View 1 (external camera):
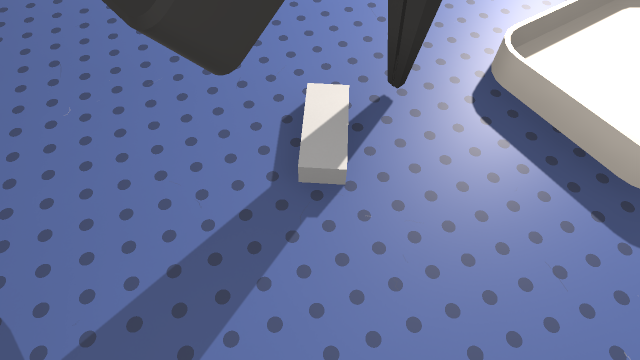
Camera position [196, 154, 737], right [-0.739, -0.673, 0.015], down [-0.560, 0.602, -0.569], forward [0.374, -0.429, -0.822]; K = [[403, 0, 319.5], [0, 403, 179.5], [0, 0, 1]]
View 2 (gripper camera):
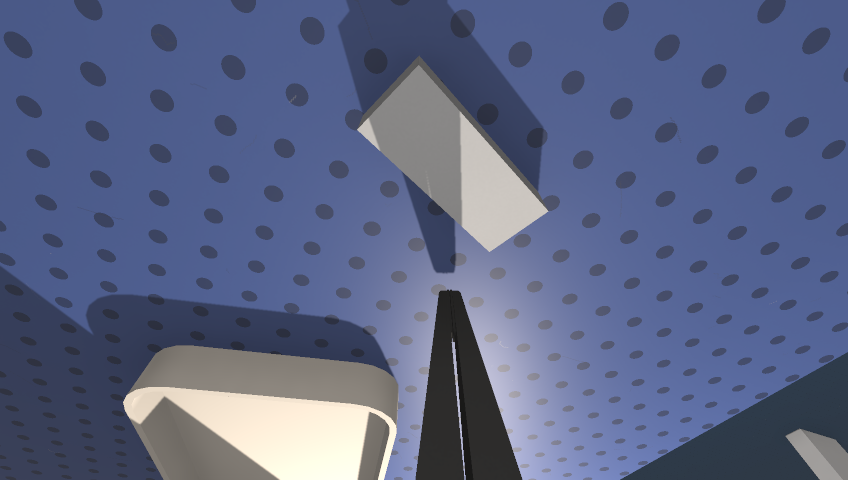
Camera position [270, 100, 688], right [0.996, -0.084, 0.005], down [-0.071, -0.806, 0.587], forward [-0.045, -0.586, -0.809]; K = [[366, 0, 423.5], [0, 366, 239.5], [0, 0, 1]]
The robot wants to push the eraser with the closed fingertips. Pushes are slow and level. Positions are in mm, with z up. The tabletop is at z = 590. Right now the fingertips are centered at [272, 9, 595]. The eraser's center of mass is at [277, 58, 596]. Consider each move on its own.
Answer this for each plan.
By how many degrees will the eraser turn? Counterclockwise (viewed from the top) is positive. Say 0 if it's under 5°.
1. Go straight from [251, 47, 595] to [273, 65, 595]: -30
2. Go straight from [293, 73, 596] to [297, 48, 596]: -9
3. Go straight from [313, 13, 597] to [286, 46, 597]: 0
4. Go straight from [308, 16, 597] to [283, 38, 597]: -8
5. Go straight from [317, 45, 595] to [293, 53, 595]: -11
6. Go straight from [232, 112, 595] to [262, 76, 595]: 0
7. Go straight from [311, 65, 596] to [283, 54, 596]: -20
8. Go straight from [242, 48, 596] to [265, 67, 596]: -20
